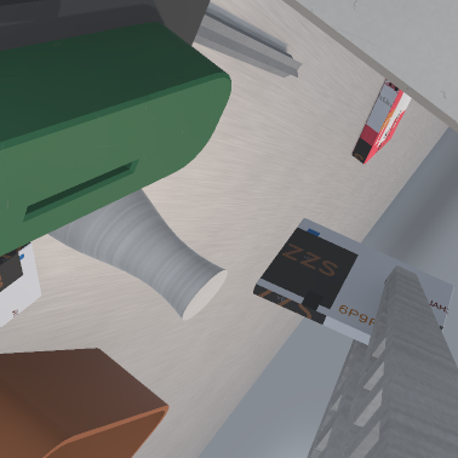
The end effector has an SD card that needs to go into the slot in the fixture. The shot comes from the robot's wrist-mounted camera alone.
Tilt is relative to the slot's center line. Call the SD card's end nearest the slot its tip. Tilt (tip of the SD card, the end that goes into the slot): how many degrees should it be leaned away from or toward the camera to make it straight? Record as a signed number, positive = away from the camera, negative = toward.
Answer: 3°

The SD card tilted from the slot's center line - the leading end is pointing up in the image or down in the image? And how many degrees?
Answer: Down, 14°

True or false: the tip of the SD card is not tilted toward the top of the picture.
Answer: True

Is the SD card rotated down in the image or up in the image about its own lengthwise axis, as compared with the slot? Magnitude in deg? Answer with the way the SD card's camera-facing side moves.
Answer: Up, 2°

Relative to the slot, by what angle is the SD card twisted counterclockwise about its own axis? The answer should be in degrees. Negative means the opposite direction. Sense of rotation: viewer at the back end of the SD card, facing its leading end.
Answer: -2

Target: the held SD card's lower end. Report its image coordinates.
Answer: (280, 252)

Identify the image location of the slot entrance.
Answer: (85, 188)

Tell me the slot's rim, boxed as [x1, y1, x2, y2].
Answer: [27, 162, 136, 218]

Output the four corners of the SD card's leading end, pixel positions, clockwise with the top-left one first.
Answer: (303, 217), (300, 225), (252, 293), (255, 283)

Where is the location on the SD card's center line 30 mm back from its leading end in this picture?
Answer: (433, 321)

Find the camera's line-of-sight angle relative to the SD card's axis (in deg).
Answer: 82°

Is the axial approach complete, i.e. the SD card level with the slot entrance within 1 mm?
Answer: No

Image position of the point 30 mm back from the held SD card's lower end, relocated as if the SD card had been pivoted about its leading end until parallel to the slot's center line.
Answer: (413, 357)

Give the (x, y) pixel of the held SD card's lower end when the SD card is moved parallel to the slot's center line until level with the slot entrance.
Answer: (131, 135)

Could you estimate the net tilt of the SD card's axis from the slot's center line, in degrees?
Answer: 14°
